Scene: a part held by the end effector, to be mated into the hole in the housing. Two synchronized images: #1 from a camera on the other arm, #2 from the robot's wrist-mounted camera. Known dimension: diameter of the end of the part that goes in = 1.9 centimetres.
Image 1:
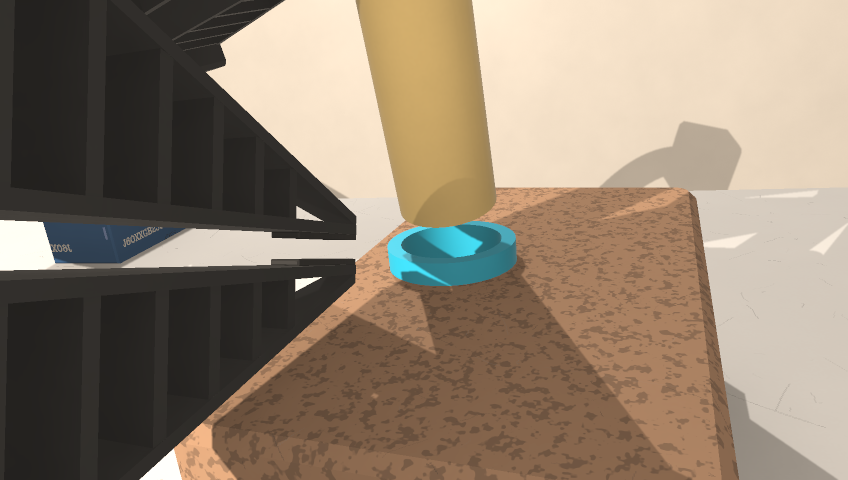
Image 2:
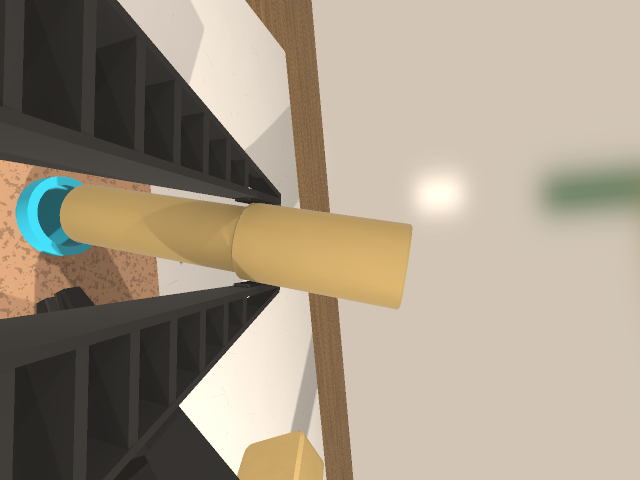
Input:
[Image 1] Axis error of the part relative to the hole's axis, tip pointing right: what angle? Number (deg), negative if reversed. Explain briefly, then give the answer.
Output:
Tip at (448, 203)
30 mm back along its center line: (422, 49)
If it were straight, that would be at (434, 43)
The difference has a component of 12.7 px left
At about 5.68 px/mm, that's 12.7 / 5.68 = 2.2 mm
Its rear end leans asin(2.2 / 30) = 4° that way, so its tip points right
=> 4
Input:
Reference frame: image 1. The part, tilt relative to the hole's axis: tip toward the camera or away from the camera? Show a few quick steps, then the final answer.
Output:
If it were straight, the part would be seen about 74° from end-on
It's seen about 63° from end-on
Its rear end leans 74 - 63 = 11° toward the camera, so its tip points away from the camera
=> Away
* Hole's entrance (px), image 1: (451, 240)
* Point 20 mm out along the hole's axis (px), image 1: (442, 140)
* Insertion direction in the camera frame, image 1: [0.09, 0.94, 0.32]
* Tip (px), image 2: (88, 213)
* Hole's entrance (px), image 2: (68, 215)
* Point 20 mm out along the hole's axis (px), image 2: (120, 210)
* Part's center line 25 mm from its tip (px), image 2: (155, 225)
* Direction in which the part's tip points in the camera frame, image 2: [-0.96, -0.15, 0.22]
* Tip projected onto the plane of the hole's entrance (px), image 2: (68, 215)
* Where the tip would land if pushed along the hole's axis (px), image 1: (451, 240)
